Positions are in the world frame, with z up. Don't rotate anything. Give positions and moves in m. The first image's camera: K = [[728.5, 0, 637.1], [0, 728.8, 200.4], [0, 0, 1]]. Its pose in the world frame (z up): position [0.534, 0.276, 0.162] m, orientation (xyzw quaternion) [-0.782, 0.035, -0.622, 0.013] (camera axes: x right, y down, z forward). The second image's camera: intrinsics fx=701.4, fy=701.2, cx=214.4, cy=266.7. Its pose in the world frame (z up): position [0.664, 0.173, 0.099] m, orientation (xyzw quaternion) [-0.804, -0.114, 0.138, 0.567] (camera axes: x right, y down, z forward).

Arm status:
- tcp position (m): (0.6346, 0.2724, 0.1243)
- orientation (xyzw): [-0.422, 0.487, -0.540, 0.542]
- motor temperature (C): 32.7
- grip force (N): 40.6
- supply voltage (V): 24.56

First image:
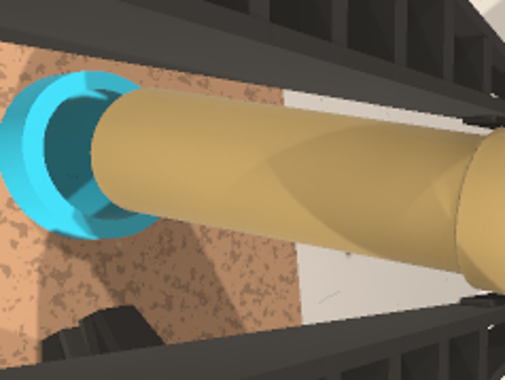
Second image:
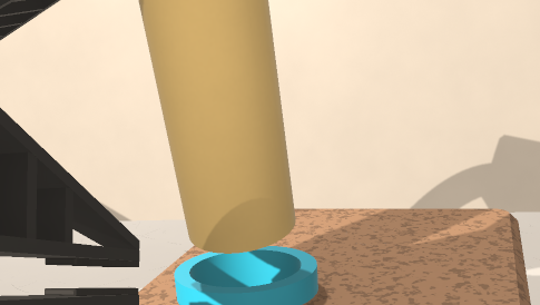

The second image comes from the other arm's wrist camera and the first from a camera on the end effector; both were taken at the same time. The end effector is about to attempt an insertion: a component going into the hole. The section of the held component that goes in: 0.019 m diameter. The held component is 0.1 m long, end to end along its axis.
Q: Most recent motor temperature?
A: 32.7 C
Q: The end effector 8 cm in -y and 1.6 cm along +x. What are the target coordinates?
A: (0.6506, 0.1924, 0.1243)
